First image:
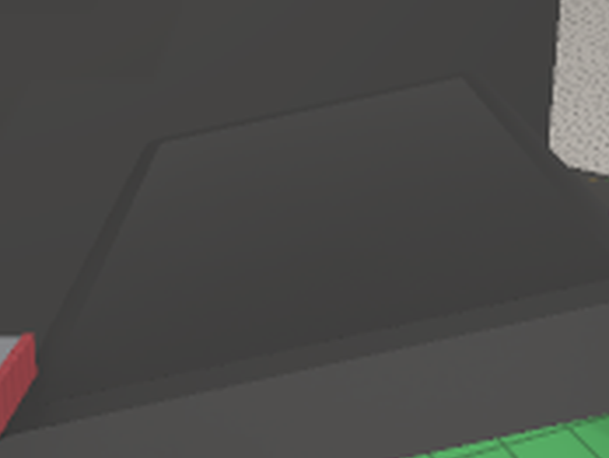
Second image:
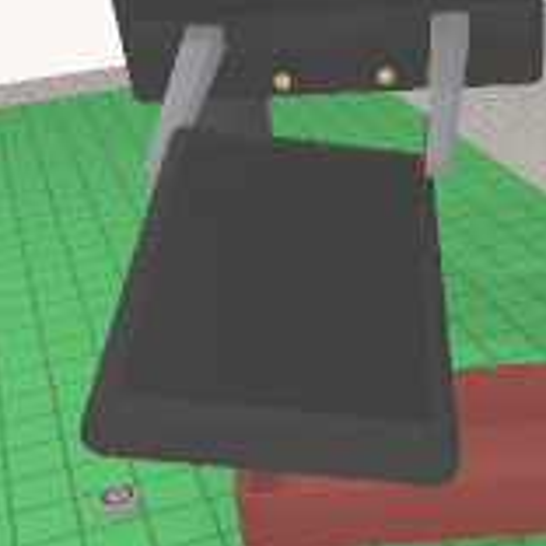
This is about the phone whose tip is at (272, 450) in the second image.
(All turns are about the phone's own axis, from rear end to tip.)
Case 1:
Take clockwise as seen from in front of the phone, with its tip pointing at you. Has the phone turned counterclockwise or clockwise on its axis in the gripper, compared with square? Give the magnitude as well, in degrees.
12° clockwise
